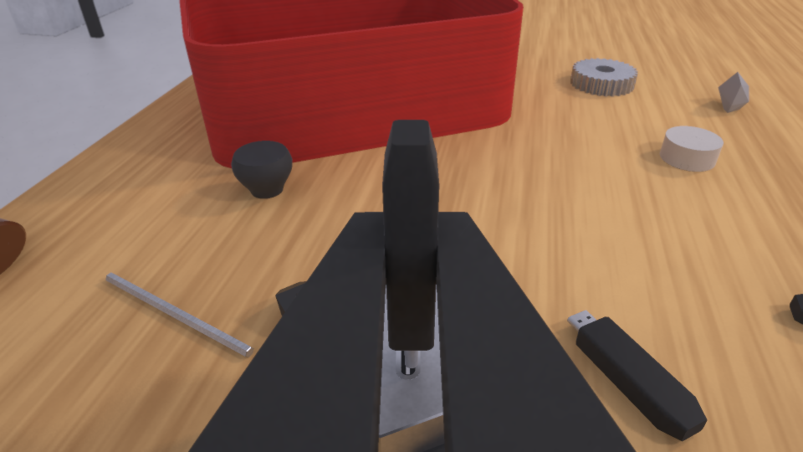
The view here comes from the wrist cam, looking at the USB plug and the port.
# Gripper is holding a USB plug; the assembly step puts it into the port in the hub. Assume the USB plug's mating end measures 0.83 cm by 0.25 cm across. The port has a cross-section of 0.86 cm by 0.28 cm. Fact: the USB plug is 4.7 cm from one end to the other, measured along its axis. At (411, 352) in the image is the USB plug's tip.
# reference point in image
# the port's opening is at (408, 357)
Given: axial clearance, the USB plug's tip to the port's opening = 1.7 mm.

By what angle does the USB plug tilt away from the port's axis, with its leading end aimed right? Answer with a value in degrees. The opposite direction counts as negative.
0.0

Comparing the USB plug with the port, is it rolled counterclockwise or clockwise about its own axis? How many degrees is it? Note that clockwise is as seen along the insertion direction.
0.0°

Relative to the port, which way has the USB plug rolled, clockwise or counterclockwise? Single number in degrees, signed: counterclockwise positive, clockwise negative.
0.0

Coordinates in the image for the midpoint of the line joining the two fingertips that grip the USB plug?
(410, 223)

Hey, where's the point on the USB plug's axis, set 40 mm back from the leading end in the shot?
(410, 174)

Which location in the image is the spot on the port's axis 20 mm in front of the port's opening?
(407, 281)

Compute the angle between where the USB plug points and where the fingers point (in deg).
90.0°

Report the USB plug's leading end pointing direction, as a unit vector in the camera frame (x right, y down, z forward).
[0.01, 0.81, 0.59]
